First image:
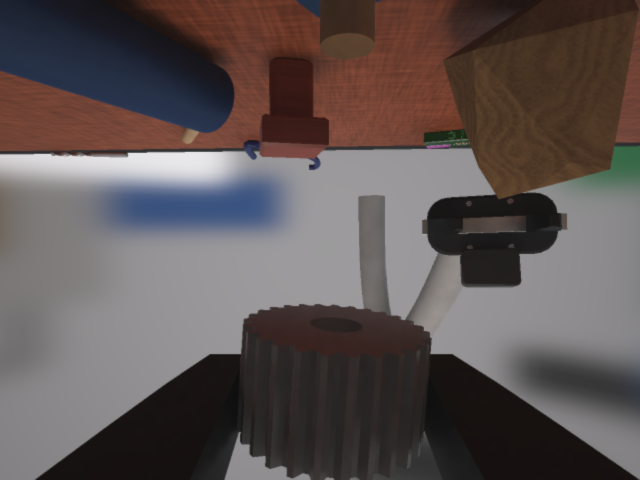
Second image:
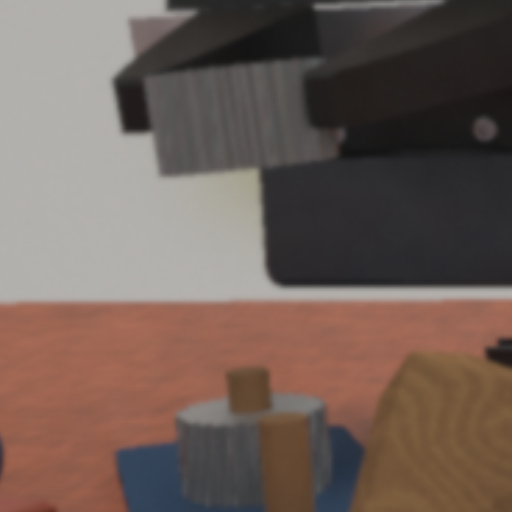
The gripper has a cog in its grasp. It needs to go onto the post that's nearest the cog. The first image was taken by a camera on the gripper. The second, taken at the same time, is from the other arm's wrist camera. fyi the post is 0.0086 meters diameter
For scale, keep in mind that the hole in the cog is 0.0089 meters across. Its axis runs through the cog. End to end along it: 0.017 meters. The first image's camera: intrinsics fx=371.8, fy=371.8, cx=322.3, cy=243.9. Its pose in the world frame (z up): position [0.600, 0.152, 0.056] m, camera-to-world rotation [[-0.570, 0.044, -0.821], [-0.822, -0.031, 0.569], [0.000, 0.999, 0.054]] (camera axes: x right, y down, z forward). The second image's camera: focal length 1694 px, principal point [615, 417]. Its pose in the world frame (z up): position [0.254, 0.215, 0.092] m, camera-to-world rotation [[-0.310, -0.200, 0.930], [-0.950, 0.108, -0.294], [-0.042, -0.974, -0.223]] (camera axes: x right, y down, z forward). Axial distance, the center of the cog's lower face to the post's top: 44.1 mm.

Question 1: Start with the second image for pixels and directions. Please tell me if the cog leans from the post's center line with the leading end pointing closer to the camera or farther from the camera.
Closer

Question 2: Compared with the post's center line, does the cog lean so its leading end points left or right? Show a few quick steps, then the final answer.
Leading end at [250, 166]
10 mm back along its center line: [241, 107]
If it were straight, that would be at [244, 106]
The difference has a component of 3.6 px left
At about 6.06 px/mm, that's 3.6 / 6.06 = 0.6 mm
Its back end leans asin(0.6 / 10) = 3° that way, so its leading end points right
Answer: Right
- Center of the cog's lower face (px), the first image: [336, 324]
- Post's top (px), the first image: [347, 47]
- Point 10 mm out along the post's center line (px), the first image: [347, 112]
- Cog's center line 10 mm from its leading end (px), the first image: [332, 383]
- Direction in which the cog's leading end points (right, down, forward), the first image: [0.07, -1.00, -0.05]
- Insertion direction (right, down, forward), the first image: [0.00, -1.00, -0.05]
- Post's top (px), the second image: [282, 417]
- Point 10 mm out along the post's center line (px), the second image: [277, 362]
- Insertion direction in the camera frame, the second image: [0.04, 0.97, 0.22]
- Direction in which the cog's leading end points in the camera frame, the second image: [0.11, 0.97, 0.20]
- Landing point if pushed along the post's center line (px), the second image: [272, 417]
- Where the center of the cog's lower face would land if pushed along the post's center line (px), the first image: [336, 48]

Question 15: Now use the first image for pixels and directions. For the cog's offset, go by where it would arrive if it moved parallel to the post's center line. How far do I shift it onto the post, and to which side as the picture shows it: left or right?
1.6 mm to the right

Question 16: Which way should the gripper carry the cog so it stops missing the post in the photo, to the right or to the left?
It should carry it to the right.

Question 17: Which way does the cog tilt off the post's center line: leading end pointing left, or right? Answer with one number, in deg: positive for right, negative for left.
+4
